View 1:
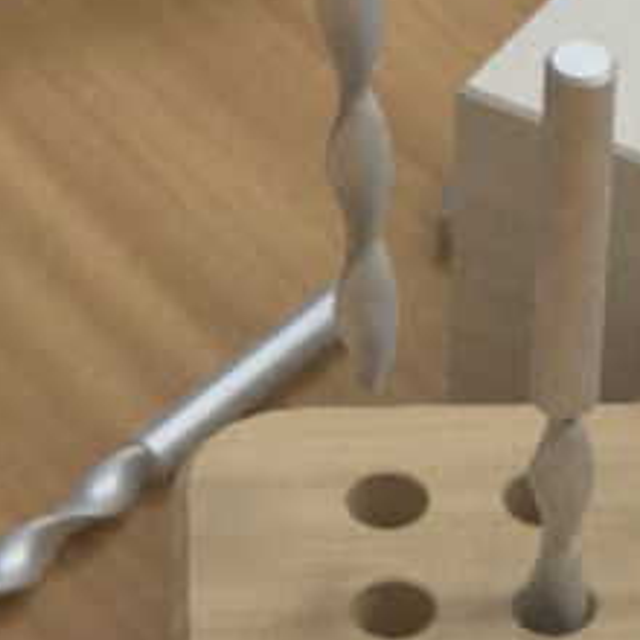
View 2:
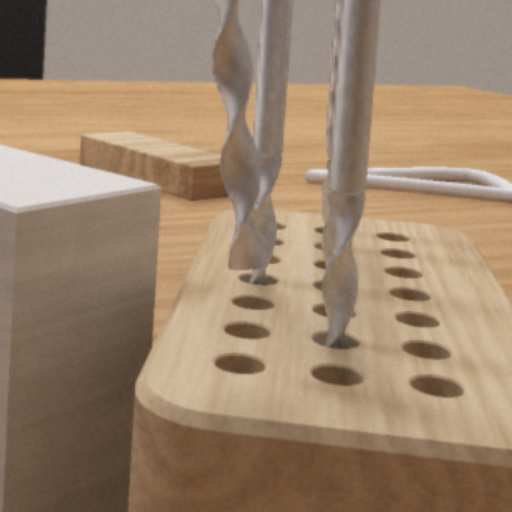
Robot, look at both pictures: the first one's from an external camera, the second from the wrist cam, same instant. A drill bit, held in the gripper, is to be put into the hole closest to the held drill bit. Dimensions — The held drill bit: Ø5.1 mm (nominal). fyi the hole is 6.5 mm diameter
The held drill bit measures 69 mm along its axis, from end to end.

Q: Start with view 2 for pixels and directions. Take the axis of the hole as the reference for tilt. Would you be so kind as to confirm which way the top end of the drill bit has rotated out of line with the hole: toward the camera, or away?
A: Toward
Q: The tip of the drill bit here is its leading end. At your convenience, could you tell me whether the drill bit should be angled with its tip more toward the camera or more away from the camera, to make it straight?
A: Toward
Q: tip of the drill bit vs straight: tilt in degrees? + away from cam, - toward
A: +2°
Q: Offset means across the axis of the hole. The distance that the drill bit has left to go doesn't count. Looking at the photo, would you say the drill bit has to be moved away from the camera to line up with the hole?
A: Yes
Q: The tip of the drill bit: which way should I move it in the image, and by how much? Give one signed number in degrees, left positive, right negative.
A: 8°
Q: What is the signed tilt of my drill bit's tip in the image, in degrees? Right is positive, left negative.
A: 8°
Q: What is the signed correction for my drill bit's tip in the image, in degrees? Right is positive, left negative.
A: -8°
